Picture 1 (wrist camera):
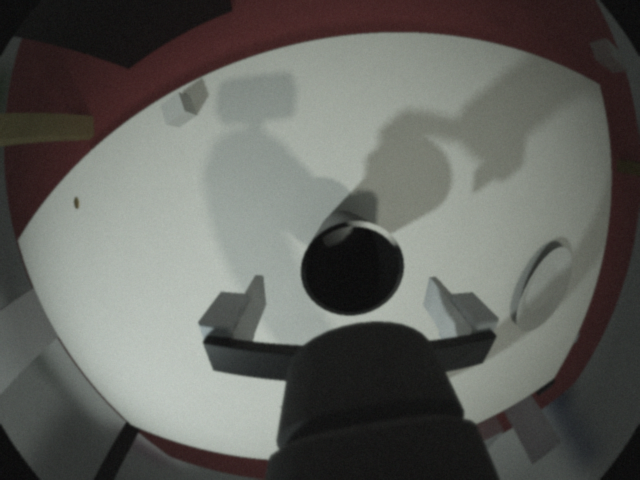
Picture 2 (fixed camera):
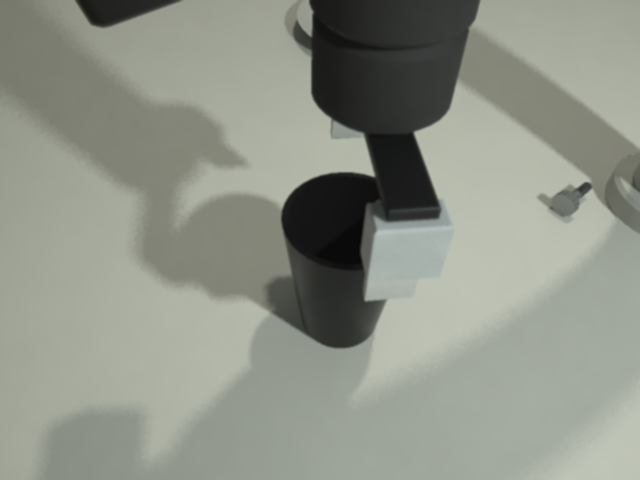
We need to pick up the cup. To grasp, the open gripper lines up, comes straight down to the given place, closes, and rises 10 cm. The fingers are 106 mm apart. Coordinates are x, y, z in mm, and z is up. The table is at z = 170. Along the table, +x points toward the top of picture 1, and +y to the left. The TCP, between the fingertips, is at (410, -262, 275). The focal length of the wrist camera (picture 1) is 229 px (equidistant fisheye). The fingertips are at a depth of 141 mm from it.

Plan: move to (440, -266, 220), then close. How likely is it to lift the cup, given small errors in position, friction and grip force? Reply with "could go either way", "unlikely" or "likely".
likely

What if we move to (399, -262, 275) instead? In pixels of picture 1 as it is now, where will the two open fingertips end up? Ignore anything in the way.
(266, 304) and (422, 304)

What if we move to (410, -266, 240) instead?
(280, 267) and (413, 269)

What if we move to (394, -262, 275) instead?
(267, 310) and (420, 310)

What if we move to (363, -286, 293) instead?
(303, 362) and (448, 353)

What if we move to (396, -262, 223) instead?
(280, 274) and (400, 275)

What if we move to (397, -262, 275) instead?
(267, 305) and (421, 306)

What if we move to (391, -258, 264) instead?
(266, 304) and (410, 305)

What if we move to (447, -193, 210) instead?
(208, 214) and (323, 214)
